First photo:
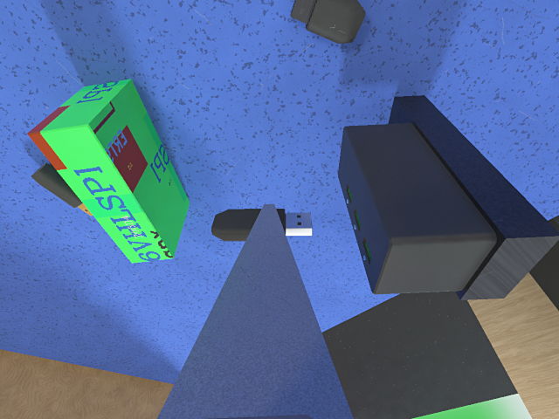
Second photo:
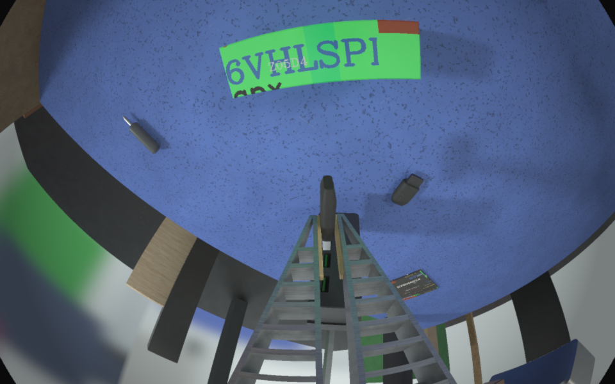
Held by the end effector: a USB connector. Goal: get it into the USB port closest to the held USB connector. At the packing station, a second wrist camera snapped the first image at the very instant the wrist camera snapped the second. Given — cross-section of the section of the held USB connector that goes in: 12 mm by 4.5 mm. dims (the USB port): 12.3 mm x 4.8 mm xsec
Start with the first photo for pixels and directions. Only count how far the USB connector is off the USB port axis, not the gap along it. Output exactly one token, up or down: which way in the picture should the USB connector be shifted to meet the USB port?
up

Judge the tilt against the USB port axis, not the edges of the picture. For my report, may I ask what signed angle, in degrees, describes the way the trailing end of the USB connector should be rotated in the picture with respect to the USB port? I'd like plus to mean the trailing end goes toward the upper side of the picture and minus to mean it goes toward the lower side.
-2.1°

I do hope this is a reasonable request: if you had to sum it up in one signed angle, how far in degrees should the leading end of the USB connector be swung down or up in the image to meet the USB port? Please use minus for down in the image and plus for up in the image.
+2.1°

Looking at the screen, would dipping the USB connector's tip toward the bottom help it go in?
No
